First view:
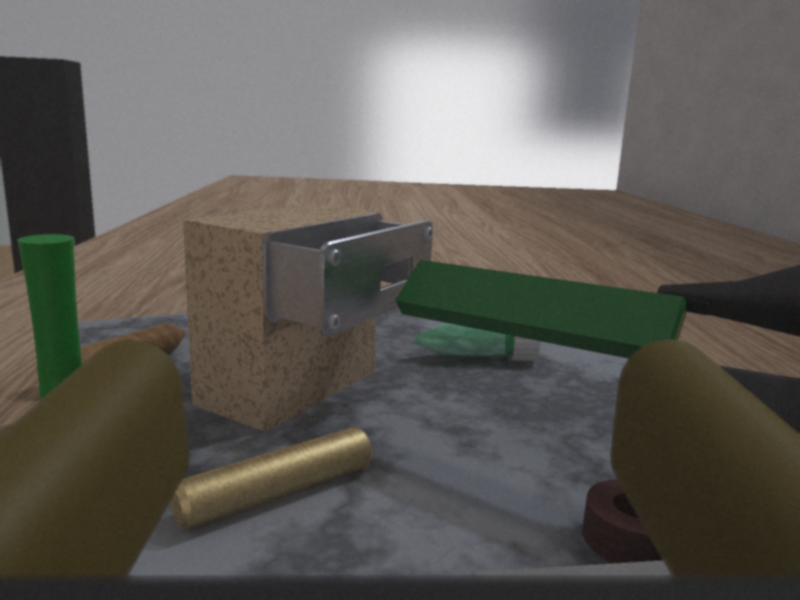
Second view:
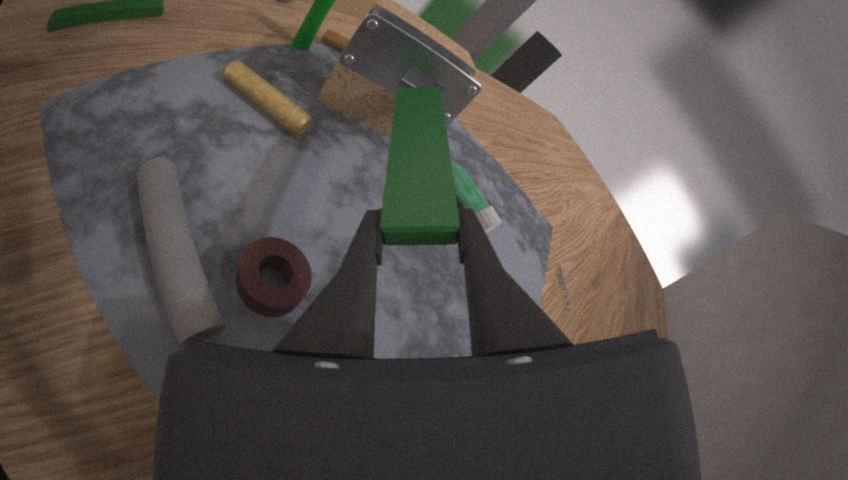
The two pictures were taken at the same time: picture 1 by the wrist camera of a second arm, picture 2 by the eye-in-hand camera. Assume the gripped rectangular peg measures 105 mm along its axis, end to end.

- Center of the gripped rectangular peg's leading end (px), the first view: x=408, y=286
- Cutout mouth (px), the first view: x=397, y=273
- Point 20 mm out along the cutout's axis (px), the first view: x=439, y=281
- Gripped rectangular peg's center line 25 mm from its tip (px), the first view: x=462, y=295
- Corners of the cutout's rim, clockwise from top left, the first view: x=381, y=267, x=412, y=257, x=411, y=278, x=381, y=289
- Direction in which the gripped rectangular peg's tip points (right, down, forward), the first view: [-0.84, -0.15, 0.53]
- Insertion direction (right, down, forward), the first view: [-0.85, -0.18, 0.50]
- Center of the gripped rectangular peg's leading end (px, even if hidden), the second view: x=418, y=93
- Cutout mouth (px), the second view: x=424, y=83
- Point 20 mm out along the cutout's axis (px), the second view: x=425, y=99
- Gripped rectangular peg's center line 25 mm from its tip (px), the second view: x=419, y=112
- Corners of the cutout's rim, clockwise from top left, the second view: x=412, y=66, x=445, y=89, x=436, y=100, x=402, y=79
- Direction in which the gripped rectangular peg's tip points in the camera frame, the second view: [-0.03, -0.77, 0.64]
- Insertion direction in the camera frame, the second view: [-0.03, -0.79, 0.61]
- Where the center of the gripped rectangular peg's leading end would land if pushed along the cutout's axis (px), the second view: x=418, y=88
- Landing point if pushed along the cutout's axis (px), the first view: x=395, y=283
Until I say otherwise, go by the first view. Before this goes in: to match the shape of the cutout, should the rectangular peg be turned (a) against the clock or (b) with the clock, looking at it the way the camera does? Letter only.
b
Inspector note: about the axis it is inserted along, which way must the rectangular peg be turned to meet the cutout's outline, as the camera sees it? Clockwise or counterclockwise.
clockwise
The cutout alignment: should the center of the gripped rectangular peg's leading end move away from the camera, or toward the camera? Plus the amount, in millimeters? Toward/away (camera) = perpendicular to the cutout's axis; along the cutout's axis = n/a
0 mm
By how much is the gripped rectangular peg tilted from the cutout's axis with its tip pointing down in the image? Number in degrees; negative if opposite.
1
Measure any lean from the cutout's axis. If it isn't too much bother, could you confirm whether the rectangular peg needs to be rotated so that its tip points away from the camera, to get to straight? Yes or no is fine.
No
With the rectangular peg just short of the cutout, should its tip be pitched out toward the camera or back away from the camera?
Out toward the camera
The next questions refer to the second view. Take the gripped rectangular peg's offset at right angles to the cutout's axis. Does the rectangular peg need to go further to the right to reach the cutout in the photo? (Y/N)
Y
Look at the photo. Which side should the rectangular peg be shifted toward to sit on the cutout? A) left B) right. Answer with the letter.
B
